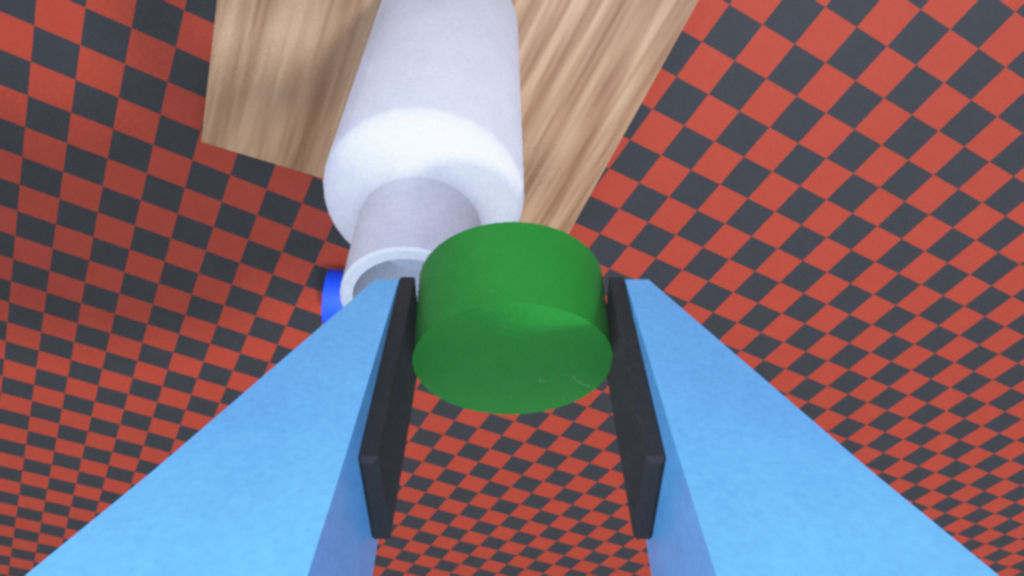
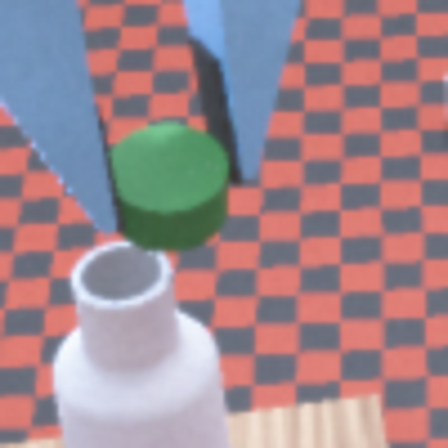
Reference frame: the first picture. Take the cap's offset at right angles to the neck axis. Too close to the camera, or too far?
Too close.

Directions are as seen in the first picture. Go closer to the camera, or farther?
Farther.

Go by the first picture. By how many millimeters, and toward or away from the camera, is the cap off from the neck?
9.1 mm toward the camera.

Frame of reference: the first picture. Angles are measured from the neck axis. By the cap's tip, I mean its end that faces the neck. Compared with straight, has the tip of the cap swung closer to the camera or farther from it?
closer

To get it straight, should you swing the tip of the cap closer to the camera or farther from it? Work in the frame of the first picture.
farther

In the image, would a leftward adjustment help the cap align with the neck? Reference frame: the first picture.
Yes

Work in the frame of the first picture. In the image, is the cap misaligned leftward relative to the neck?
No
